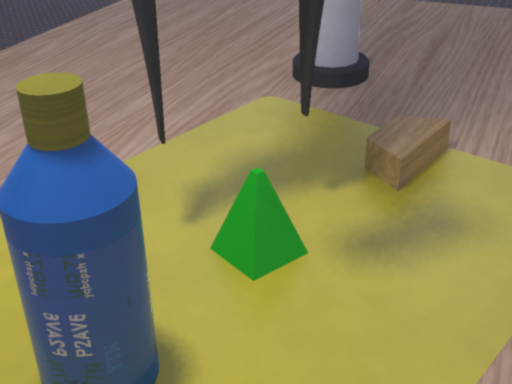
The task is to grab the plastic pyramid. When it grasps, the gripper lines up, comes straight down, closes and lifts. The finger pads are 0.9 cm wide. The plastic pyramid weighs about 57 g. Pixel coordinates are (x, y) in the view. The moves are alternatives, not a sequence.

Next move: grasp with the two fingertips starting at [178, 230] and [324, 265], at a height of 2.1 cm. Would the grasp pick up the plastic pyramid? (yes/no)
no

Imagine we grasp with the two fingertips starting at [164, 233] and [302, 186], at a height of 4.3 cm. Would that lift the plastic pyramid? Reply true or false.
true

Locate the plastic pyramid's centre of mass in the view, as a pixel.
[258, 229]

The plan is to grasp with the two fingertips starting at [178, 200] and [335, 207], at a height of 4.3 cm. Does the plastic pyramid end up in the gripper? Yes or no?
No

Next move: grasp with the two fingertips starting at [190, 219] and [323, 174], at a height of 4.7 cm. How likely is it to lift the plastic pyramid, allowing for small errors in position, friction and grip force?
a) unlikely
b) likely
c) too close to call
b
